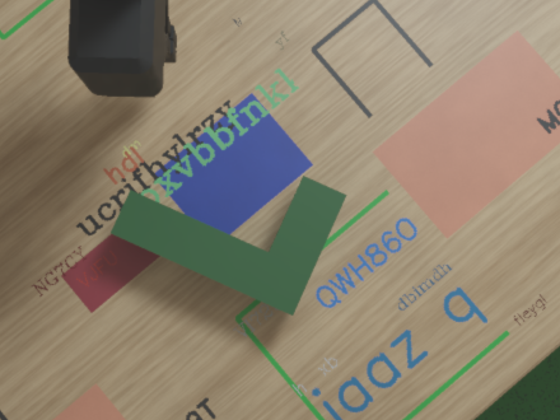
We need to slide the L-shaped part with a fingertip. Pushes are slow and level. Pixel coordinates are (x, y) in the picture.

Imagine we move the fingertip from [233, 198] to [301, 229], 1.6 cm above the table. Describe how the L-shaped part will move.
It slides, and turns clockwise by about 15° (seen from above).
